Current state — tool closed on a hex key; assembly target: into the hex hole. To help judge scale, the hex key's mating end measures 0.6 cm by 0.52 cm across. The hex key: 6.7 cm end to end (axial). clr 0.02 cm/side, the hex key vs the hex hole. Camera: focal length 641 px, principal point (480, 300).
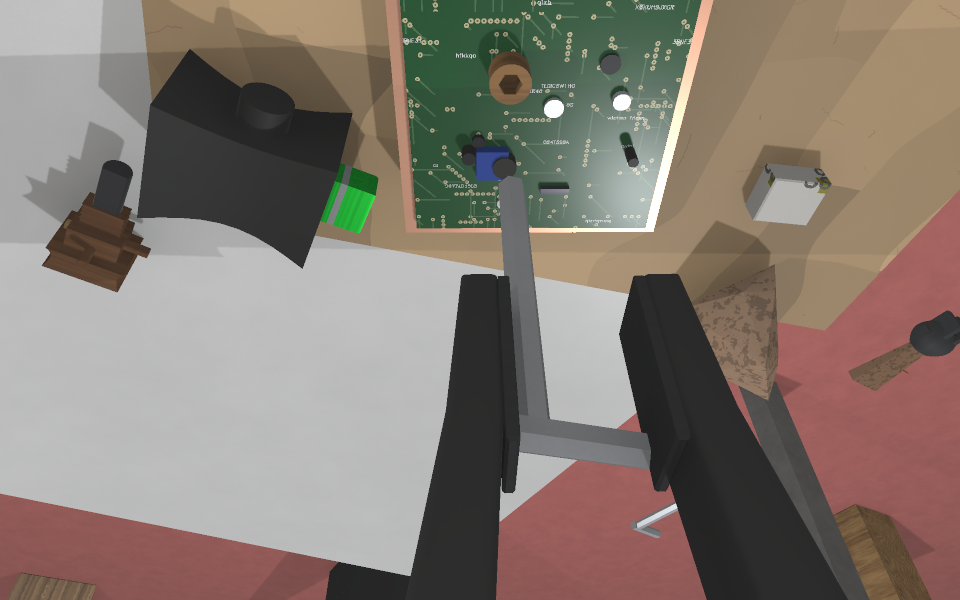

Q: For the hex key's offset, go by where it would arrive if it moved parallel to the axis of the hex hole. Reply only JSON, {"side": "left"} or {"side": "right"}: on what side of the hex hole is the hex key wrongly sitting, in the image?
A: {"side": "left"}
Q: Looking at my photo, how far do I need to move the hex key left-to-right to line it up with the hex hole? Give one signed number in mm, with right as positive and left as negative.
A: +2.2 mm
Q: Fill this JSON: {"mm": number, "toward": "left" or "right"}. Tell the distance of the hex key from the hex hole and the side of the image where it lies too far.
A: {"mm": 2.2, "toward": "left"}
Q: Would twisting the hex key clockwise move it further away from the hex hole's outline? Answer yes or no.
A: Yes
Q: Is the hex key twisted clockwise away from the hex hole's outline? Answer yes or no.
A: Yes
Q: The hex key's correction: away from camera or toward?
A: Away from the camera.
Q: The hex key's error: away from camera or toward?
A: Toward the camera.
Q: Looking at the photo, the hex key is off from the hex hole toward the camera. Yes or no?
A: Yes
